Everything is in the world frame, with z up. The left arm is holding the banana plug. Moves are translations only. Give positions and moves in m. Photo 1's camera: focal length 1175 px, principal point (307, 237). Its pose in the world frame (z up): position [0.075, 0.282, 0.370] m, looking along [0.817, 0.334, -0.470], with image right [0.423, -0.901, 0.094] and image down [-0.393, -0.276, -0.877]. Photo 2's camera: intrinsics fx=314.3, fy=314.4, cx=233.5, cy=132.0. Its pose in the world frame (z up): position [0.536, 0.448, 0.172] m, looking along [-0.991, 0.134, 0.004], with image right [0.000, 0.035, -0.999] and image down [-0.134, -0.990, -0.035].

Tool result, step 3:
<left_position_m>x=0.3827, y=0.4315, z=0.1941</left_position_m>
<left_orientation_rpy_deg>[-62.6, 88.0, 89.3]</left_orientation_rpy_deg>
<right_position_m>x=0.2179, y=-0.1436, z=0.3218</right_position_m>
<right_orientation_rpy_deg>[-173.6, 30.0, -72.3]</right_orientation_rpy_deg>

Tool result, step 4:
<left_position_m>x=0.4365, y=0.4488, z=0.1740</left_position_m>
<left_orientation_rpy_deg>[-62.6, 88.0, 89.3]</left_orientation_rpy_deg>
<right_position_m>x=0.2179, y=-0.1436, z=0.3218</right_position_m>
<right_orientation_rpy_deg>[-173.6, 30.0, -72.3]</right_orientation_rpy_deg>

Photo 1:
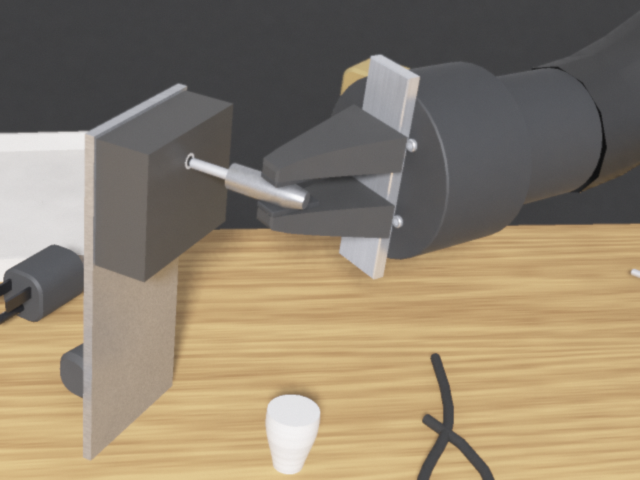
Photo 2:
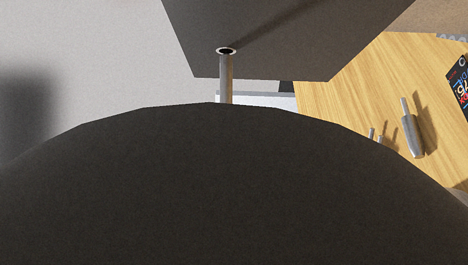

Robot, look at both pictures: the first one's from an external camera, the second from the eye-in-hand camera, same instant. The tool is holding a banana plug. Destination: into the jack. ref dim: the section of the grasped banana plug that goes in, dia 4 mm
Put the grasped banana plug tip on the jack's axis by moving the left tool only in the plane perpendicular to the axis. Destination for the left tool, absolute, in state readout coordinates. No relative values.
x=0.4371, y=0.4488, z=0.1741
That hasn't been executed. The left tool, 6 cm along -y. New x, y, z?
x=0.4365, y=0.3888, z=0.1740
